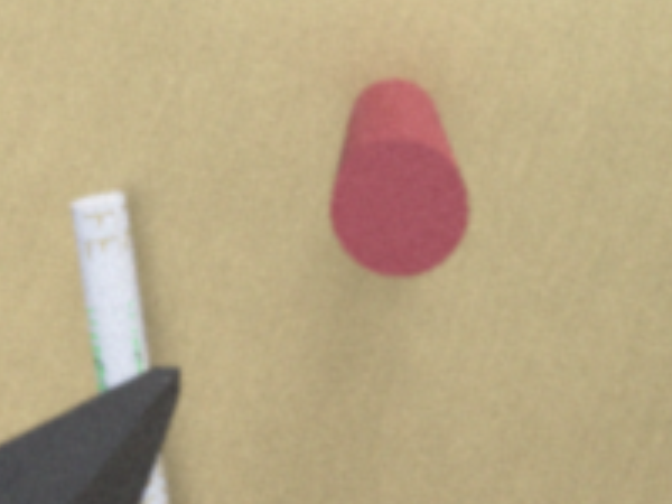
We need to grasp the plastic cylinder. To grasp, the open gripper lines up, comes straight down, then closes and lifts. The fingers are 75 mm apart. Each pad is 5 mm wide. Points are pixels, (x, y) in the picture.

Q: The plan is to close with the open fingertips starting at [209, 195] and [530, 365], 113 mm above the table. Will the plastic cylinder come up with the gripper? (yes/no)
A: no
